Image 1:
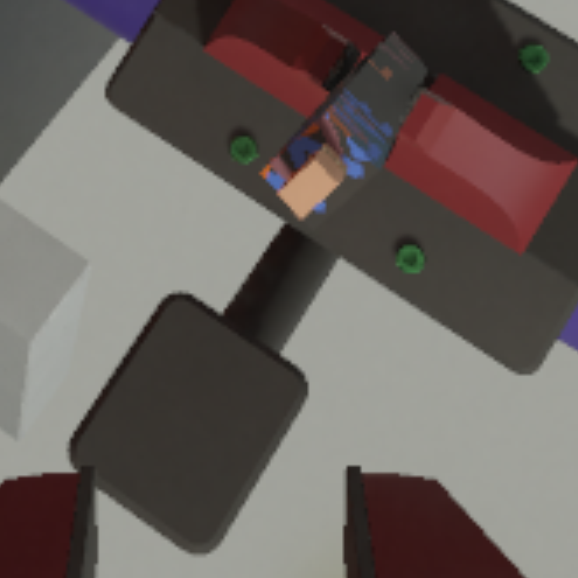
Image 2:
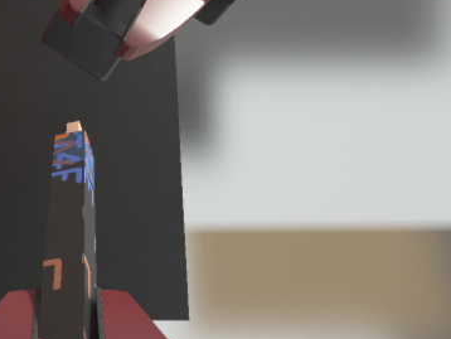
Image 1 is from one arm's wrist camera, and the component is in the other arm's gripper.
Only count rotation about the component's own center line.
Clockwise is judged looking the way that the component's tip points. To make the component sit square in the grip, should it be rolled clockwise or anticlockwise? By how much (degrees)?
clockwise, 16°
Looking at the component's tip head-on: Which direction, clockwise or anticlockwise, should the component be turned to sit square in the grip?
anticlockwise
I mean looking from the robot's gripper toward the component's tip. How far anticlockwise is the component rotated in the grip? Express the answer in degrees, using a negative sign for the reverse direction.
16
